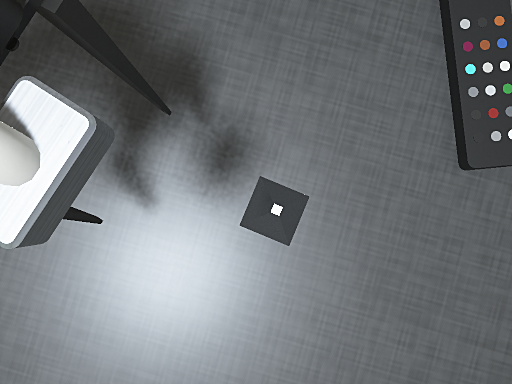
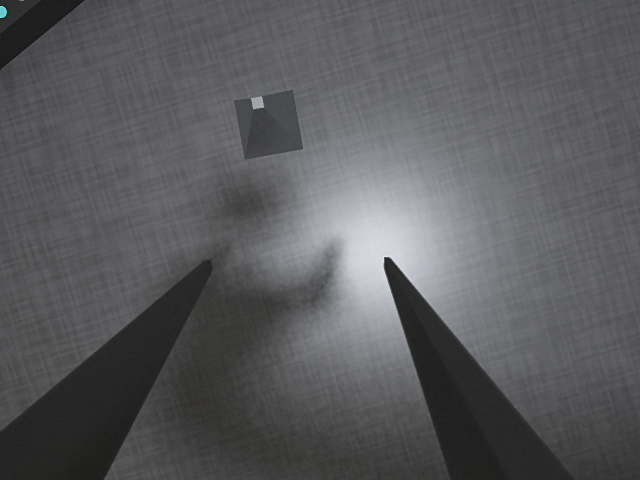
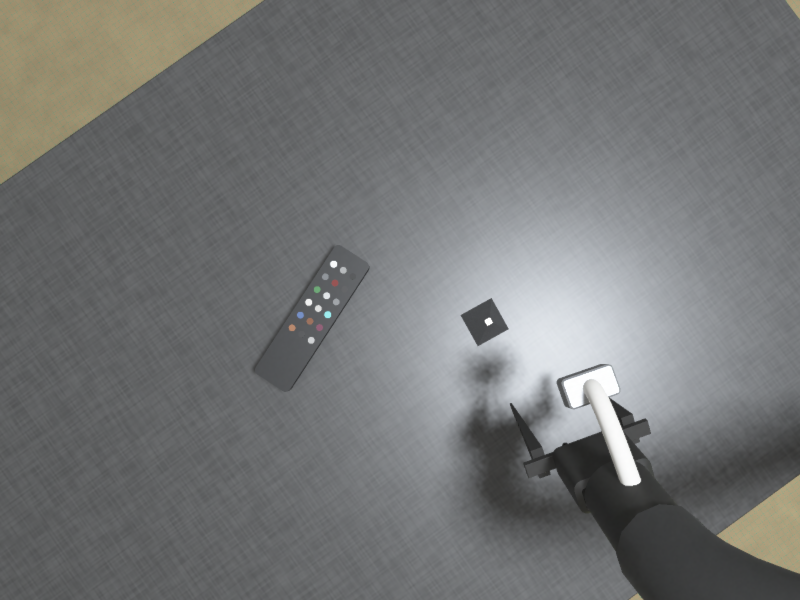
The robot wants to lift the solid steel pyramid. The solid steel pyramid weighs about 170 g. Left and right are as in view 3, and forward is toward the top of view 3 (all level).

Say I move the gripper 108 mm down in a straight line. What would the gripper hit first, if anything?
The table
